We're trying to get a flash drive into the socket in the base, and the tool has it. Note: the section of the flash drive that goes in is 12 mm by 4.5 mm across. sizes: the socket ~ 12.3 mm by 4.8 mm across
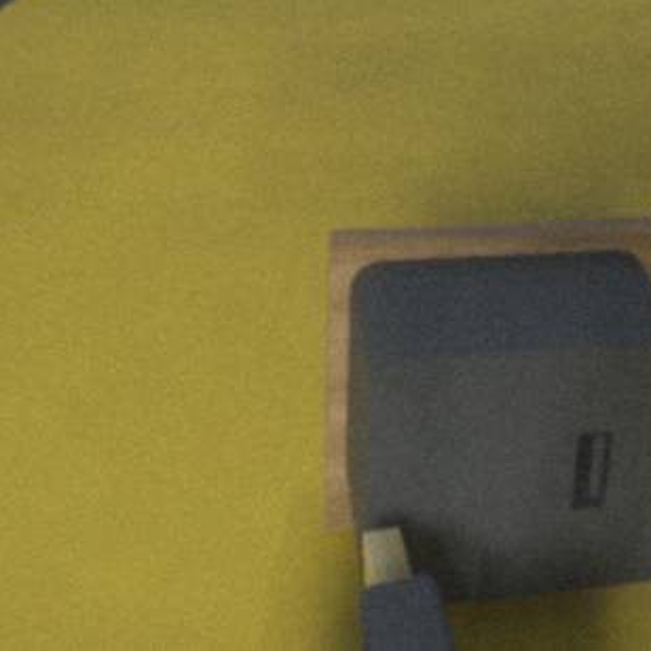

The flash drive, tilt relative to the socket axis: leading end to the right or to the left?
Left
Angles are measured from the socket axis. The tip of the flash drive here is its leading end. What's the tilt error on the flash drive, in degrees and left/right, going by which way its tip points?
3° left
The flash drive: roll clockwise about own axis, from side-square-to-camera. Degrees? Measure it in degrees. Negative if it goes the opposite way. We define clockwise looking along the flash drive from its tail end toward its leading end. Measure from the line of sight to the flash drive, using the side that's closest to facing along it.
9
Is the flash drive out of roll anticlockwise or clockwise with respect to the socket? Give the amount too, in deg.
3° anticlockwise
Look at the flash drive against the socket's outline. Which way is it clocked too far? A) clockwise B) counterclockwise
B
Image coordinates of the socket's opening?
(591, 470)
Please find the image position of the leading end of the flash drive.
(382, 568)
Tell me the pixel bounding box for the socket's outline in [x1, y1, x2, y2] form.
[570, 430, 613, 510]
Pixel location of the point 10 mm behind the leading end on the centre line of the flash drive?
(396, 628)
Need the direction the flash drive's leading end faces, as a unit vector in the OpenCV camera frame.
[-0.24, -0.30, 0.92]
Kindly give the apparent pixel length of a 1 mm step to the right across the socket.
7.5
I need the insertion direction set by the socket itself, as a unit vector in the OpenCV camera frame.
[-0.20, -0.35, 0.92]
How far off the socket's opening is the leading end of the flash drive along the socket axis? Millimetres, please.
7 mm
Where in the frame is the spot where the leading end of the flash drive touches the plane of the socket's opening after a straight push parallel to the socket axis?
(375, 530)
